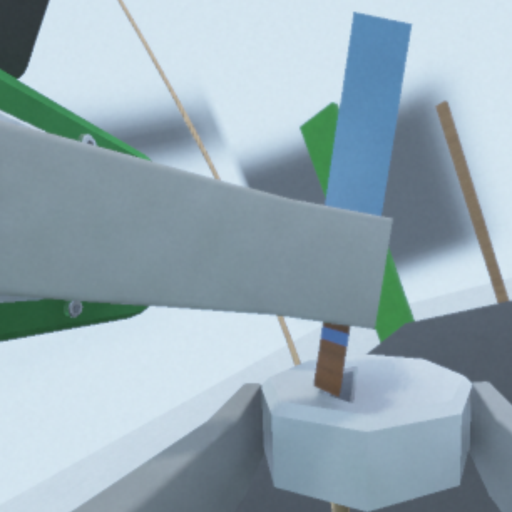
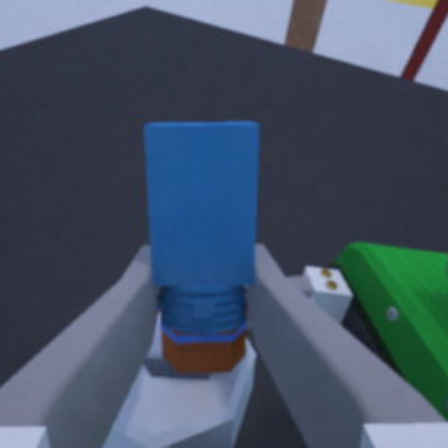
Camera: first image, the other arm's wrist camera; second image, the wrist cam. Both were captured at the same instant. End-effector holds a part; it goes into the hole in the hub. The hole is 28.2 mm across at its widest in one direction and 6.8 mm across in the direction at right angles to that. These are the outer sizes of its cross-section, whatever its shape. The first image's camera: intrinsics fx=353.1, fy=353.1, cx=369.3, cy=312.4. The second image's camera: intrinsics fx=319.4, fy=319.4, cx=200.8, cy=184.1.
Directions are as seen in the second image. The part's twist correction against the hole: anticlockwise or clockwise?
The twist correction is clockwise.
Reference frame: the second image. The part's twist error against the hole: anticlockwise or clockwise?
The twist error is anticlockwise.
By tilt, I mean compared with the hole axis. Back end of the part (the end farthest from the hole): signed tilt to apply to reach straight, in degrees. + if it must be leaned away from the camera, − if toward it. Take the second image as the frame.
-9°
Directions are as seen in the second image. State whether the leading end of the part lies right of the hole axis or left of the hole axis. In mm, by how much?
8 mm right
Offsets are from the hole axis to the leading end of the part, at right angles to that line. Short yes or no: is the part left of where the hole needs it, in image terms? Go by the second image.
No
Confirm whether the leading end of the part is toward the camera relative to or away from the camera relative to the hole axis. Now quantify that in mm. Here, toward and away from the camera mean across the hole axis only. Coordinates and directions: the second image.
2 mm toward
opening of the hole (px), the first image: (339, 381)
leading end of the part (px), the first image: (329, 378)
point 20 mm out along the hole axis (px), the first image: (338, 306)
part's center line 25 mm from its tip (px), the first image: (344, 276)
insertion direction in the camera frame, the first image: [0.00, 0.99, 0.11]
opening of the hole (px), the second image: (179, 366)
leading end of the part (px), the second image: (204, 365)
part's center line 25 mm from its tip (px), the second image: (203, 293)
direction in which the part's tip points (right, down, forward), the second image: [0.01, 0.97, 0.25]
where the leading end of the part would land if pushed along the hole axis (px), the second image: (203, 372)
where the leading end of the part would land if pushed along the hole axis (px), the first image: (329, 391)
